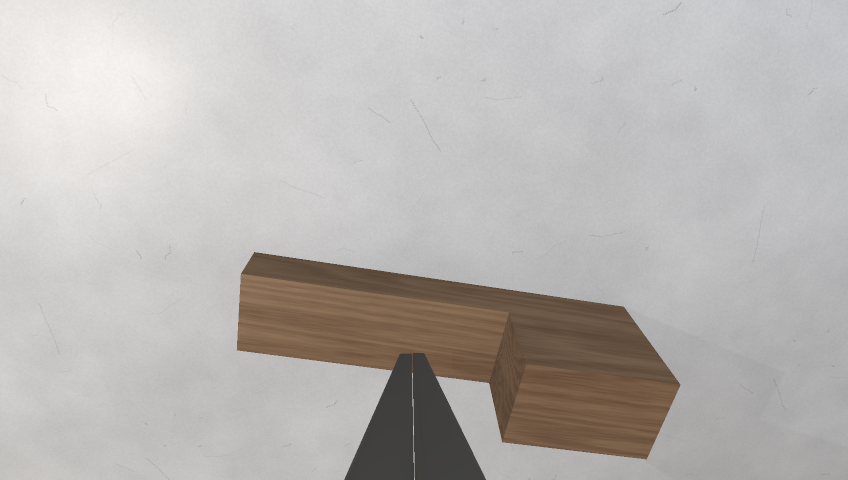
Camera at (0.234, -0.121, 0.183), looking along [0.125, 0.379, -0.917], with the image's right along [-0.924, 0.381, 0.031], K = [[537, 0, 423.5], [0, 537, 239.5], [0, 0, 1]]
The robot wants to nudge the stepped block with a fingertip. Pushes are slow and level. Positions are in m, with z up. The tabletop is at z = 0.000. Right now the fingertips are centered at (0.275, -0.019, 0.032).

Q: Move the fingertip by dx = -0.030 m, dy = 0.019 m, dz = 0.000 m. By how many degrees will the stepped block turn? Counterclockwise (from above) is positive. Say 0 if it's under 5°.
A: 0

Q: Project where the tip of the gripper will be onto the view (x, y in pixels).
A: (513, 373)

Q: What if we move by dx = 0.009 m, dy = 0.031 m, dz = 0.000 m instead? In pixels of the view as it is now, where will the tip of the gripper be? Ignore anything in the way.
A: (422, 432)

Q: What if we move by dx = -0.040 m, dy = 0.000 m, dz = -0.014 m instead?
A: (515, 299)

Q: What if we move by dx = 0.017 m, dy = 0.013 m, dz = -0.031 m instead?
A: (386, 351)
